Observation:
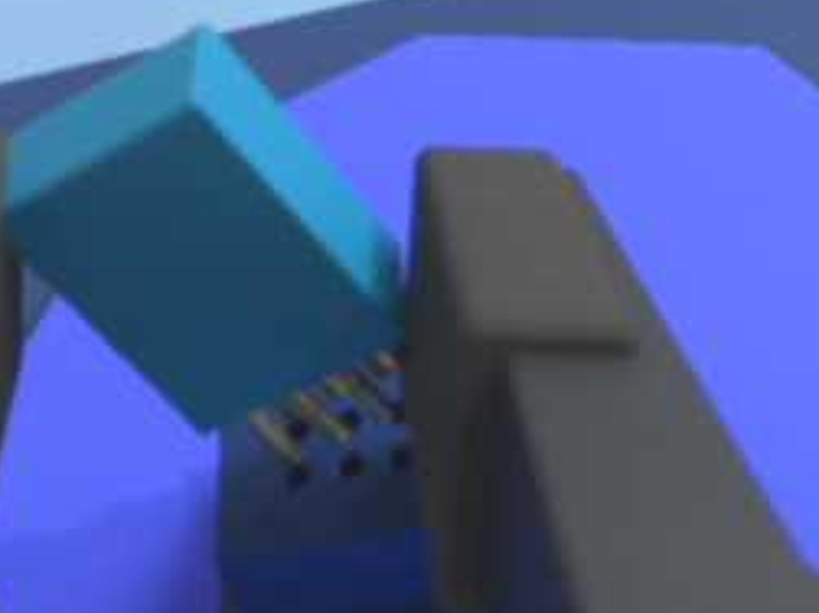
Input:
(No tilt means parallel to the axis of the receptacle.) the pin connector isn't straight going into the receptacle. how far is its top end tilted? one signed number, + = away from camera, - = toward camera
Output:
+8°

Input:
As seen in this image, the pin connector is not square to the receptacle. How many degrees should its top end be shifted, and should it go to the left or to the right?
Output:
18 degrees, to the right

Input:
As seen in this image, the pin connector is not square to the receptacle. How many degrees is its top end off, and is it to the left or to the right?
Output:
18 degrees, to the left

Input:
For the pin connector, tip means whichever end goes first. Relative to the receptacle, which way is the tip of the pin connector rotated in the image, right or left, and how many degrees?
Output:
Right, 18 degrees
